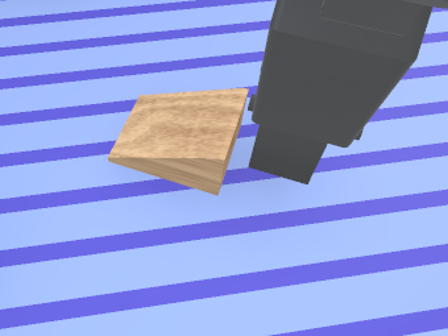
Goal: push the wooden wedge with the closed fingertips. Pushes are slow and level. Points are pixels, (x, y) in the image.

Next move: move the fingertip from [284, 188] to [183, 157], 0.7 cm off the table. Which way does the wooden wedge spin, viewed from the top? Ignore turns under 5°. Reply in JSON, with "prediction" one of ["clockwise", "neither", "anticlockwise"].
{"prediction": "clockwise"}
